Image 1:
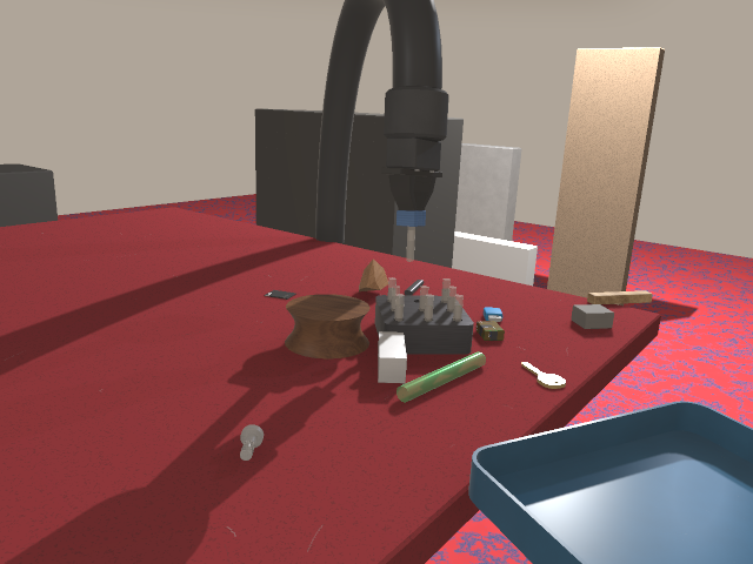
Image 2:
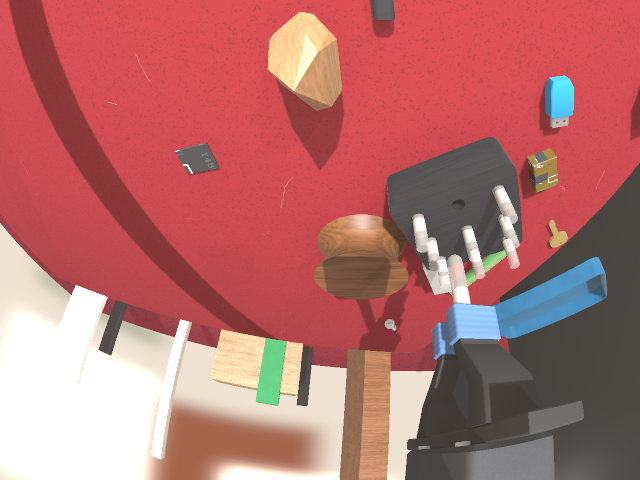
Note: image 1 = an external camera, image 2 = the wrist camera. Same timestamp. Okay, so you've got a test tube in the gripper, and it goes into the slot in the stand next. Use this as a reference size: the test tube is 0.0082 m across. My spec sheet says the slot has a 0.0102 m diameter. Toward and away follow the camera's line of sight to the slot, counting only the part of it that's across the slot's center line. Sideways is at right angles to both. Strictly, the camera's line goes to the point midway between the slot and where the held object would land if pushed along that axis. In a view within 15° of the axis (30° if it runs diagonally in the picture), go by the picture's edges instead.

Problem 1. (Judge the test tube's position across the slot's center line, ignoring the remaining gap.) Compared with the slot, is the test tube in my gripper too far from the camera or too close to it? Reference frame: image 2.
It's too close to the camera.

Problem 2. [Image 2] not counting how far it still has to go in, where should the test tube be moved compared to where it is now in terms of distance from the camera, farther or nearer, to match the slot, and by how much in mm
farther, 6.9 mm

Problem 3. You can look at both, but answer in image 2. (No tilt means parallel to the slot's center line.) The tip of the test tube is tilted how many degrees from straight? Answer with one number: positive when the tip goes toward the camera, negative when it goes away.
-7°

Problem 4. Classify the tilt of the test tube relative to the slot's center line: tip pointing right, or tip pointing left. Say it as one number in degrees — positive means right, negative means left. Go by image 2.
0

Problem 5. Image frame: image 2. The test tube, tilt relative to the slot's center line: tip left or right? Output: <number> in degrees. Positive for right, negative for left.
0
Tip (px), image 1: (409, 261)
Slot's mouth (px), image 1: (418, 301)
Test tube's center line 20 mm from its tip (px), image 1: (410, 243)
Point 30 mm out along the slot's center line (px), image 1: (420, 274)
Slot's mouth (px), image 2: (458, 205)
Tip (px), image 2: (453, 256)
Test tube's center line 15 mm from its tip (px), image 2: (457, 278)
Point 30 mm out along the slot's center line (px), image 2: (469, 241)
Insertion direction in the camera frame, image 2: [0.07, -0.79, 0.61]
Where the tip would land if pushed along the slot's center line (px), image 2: (440, 202)
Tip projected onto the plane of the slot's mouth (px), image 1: (407, 299)

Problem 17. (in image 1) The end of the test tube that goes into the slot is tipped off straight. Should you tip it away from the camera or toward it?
away
